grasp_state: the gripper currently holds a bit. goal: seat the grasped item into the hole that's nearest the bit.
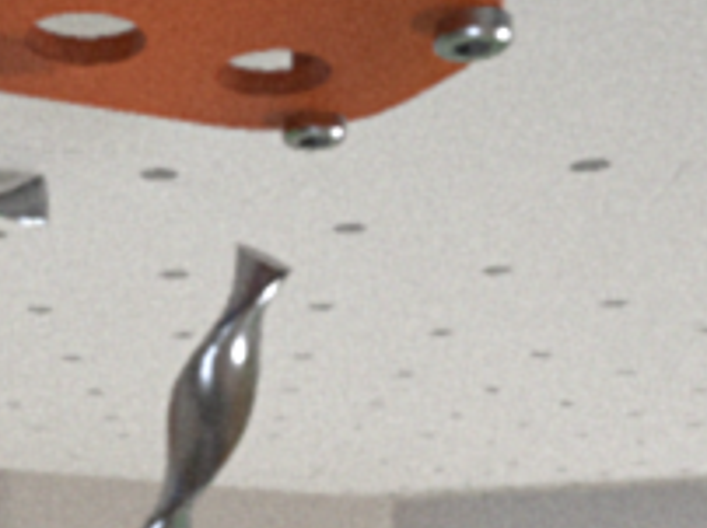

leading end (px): x=263, y=257
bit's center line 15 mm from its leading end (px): x=208, y=411
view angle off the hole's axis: 69.2°
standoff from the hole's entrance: 15.2 mm
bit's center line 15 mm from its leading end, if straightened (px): x=260, y=425
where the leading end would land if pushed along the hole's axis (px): x=267, y=83

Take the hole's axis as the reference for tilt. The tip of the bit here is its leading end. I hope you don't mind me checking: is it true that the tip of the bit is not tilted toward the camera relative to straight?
No

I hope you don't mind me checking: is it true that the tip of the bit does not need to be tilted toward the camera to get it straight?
Yes

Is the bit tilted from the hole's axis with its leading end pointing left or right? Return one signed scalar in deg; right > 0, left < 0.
19.4

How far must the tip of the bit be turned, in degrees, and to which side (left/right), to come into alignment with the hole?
19.4 degrees, left
